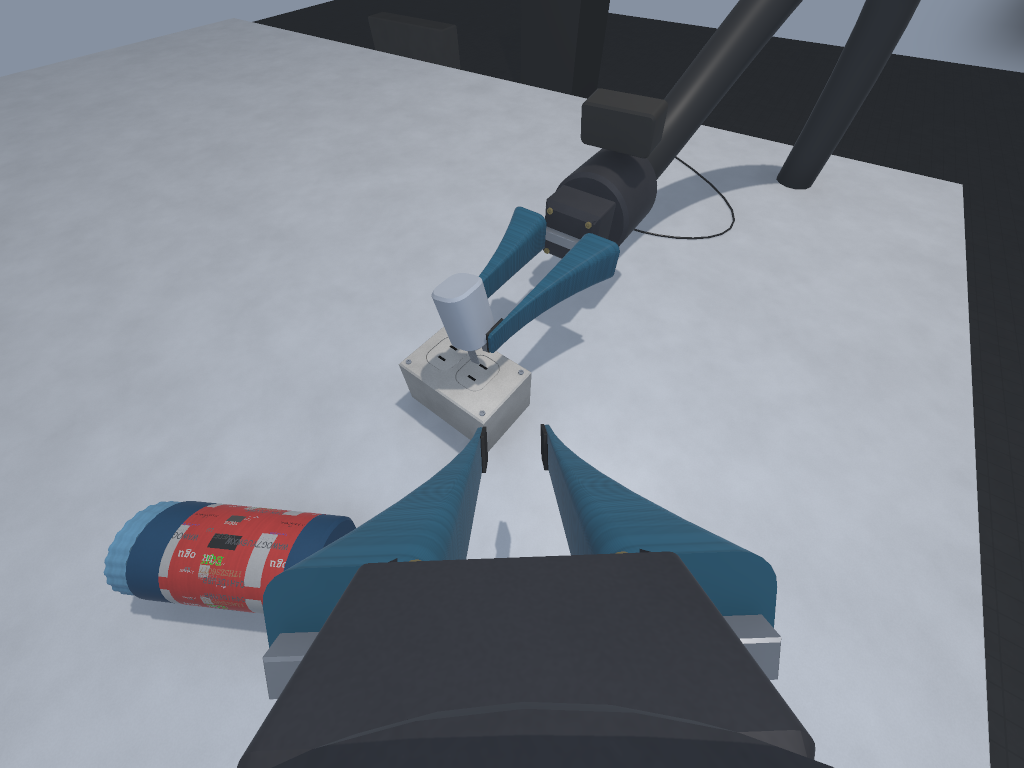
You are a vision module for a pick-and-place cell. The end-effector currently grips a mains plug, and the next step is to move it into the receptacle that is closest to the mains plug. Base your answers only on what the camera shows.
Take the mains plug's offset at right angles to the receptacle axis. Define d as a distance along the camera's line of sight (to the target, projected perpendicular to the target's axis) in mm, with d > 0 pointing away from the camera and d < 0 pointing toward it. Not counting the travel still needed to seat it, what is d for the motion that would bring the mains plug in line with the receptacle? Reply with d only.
-3.0
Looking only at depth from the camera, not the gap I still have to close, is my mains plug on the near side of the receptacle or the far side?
It's on the far side.
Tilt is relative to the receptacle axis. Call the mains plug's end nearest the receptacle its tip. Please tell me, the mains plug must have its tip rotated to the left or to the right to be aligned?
To the left.
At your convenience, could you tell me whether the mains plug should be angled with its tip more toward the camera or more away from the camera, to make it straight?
Away
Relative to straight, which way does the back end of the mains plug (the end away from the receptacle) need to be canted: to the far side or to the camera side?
Camera side
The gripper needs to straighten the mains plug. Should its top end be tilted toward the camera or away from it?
toward
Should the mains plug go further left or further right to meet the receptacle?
left
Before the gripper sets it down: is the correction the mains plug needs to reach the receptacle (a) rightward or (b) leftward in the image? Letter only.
b
